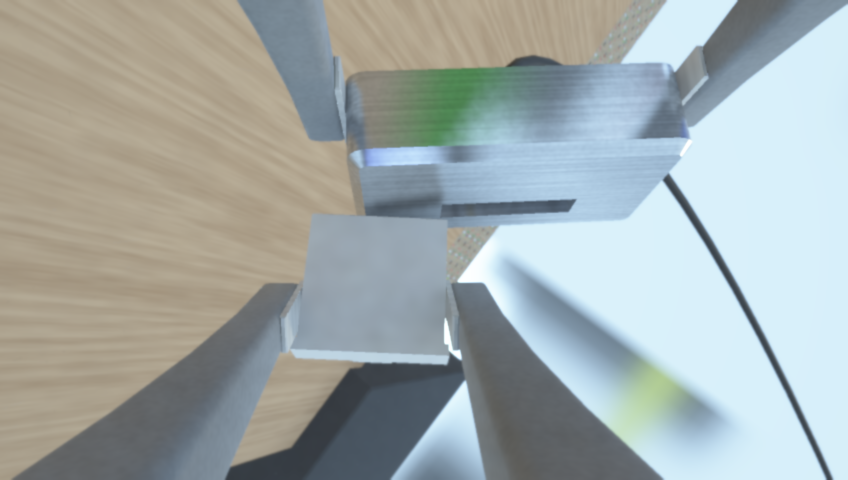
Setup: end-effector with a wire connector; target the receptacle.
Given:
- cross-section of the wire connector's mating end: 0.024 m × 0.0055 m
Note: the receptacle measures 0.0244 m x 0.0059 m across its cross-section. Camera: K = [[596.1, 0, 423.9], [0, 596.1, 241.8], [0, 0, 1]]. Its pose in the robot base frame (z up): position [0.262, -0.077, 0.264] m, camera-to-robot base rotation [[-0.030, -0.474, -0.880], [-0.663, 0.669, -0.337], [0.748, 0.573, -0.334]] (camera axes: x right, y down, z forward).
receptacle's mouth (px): (507, 208)
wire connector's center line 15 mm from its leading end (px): (374, 300)
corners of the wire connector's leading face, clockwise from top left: (312, 212), (447, 218), (445, 232), (316, 226)
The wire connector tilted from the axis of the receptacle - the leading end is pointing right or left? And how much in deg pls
right, 5 degrees
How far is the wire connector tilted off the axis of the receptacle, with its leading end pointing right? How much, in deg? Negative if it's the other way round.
5
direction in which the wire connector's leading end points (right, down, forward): [0.04, -0.91, 0.42]
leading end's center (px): (380, 222)
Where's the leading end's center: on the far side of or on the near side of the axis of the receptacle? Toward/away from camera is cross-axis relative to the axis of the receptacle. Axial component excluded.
near side
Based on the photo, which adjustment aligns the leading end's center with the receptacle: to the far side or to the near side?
far side
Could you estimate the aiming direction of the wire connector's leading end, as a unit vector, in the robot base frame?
[0.06, -0.77, -0.63]
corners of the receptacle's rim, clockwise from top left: (441, 204), (577, 199), (568, 212), (440, 217)
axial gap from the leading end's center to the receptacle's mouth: 1 mm
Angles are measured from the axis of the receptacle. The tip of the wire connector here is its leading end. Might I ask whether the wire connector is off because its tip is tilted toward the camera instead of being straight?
No
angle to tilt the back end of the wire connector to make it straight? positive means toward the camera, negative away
-4°
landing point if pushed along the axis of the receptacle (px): (380, 215)
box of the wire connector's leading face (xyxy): [312, 212, 447, 232]
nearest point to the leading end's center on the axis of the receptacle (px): (508, 215)
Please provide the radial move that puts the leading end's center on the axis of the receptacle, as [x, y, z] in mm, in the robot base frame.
[-0.7, -16.5, 16.5]
